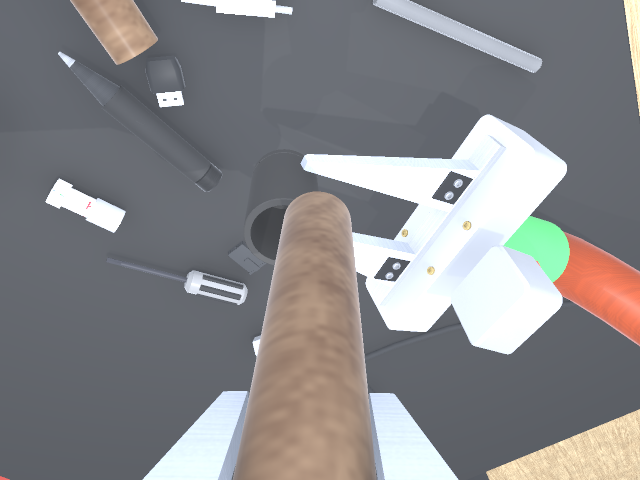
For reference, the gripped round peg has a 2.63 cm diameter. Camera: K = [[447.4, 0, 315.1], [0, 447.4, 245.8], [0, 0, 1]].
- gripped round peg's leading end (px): [317, 222]
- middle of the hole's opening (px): [283, 234]
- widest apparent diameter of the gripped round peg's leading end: 67 px
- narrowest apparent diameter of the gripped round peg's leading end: 60 px
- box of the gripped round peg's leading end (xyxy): [284, 191, 351, 251]
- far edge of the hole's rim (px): [285, 261]
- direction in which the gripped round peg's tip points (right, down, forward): [0.02, -0.50, 0.87]
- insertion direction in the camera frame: [-0.05, -0.55, 0.83]
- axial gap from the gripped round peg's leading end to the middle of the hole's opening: 2.8 mm
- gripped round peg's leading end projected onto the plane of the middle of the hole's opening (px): [317, 219]
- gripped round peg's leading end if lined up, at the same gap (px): [283, 238]

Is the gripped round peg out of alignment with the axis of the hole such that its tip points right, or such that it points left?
right

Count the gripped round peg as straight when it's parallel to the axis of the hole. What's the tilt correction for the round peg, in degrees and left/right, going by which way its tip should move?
4° left

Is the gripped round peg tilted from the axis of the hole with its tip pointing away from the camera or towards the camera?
away

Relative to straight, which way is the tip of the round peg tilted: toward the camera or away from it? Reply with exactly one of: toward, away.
away

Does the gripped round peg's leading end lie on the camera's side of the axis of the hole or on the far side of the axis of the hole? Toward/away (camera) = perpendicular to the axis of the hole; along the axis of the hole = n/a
camera's side

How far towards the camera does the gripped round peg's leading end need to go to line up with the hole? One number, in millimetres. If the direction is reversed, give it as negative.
-6.5
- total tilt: 6 degrees
